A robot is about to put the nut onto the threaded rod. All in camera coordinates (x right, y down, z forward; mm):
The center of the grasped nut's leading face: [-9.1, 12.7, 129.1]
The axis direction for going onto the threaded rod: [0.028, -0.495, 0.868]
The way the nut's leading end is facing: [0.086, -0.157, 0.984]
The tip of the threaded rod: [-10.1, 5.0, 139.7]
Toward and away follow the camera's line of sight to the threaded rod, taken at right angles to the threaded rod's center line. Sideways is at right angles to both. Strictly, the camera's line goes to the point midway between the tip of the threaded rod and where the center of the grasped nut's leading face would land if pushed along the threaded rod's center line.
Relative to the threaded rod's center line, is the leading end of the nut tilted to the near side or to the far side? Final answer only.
Far side
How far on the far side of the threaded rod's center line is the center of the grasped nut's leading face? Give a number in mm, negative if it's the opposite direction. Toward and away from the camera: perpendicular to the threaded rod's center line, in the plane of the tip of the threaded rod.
1.2
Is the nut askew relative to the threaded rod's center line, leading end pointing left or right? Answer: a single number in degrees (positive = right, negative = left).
7
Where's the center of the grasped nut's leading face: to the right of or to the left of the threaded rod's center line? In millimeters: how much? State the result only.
Right, 1.6 mm
